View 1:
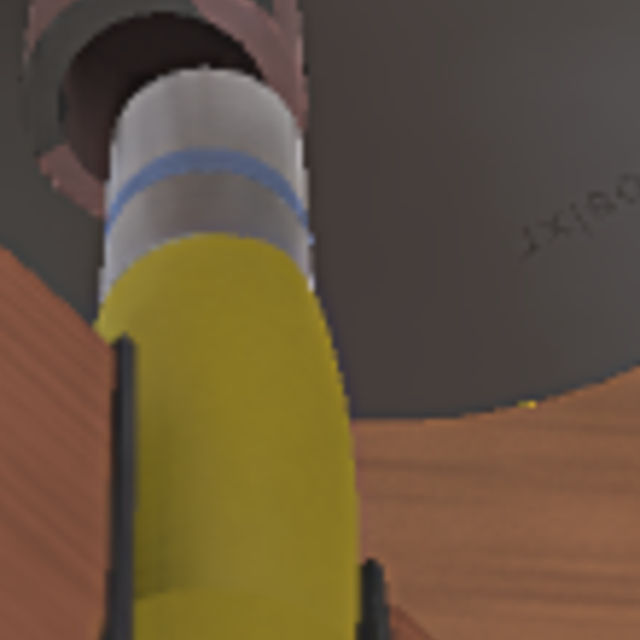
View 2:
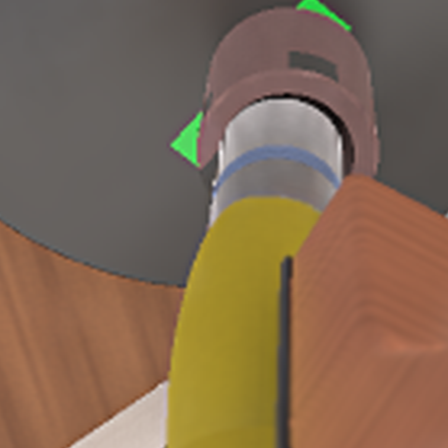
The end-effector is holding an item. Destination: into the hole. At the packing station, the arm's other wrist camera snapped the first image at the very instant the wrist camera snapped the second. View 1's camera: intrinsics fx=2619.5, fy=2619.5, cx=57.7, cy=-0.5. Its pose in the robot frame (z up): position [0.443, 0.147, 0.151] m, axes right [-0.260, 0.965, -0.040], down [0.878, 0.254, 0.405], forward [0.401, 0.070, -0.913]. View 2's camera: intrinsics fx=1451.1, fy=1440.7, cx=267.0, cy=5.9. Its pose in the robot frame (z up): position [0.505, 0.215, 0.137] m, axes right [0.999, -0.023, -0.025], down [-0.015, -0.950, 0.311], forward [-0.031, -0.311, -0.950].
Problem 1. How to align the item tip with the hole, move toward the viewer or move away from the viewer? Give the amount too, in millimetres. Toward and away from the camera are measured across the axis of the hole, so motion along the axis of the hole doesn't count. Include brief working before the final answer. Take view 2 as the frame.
View 2: tip at (281, 148), hole at (287, 155)
View 1: tip at (206, 144), hole at (163, 108)
Let g be the gap along the axis, d the offset away from view 2's camera, and s the offset to the right in view 2
s ≈ -0.5 mm
In view 2 it looks -0.5 mm out along the axis: 0.41 g + 0.91 d = -0.5
In view 1 it looks 1.9 mm out along the axis: 0.44 g - 0.28 d + 0.85 s = 1.9
Solving: g = 3.8 mm, d = -2.3 mm
So: Away, 2.3 mm

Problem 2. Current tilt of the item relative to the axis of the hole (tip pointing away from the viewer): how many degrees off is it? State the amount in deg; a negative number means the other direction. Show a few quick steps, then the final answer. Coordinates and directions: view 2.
If it were straight, the item would be seen about 24° from end-on
It's seen about 24° from end-on
Its tail end leans 24 - 24 = 0°
So: 0
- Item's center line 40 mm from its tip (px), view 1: (209, 610)
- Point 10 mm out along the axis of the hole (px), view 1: (162, 196)
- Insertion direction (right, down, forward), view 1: [0.04, -0.41, 0.91]
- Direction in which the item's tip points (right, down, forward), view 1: [0.05, -0.40, 0.92]
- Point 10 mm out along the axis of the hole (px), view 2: (285, 207)
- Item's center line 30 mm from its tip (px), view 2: (271, 347)
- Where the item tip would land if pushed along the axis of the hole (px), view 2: (282, 130)
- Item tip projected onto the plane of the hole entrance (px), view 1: (205, 112)
